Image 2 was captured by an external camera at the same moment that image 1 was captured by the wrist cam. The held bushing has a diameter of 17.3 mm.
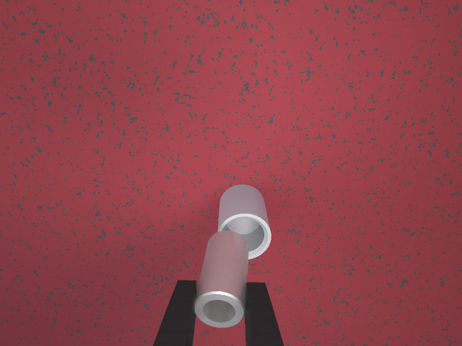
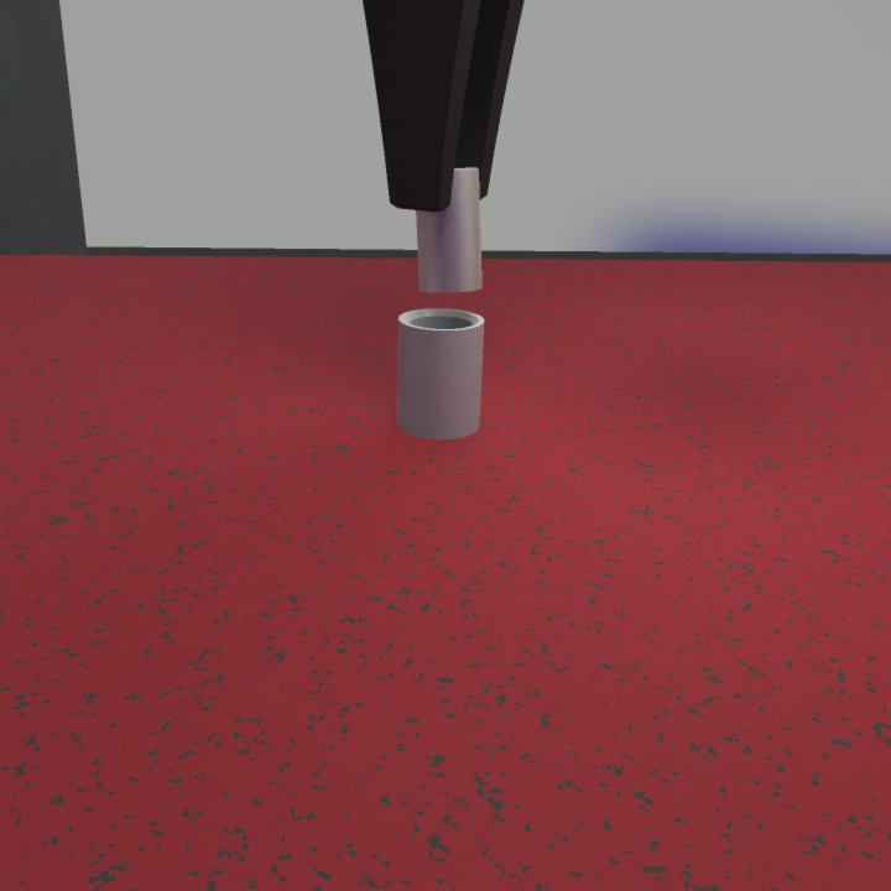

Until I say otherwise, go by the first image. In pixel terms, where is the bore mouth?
x=244, y=237
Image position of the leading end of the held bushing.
x=228, y=247
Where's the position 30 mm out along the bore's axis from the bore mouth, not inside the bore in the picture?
x=247, y=284
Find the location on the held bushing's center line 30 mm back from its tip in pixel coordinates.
x=219, y=306
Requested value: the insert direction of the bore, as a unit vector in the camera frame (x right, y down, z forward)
[0.00, -0.37, 0.93]
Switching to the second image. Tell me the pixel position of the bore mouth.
x=441, y=319
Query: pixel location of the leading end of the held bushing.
x=450, y=289
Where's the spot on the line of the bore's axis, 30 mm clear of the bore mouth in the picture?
x=444, y=206
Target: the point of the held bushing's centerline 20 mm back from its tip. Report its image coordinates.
x=448, y=214
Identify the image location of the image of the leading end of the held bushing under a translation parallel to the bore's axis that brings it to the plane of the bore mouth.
x=450, y=313
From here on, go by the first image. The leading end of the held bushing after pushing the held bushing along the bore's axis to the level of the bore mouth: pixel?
x=228, y=238
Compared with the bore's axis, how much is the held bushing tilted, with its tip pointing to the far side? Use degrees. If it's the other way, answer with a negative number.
-6
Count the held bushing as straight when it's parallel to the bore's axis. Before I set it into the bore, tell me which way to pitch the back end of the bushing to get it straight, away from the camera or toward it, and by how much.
Toward the camera by 6°
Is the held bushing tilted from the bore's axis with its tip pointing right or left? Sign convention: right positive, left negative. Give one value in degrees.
5
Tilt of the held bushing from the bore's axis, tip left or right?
right
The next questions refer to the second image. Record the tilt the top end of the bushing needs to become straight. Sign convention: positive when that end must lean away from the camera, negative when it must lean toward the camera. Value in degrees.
-7°
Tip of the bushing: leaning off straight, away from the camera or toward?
Toward
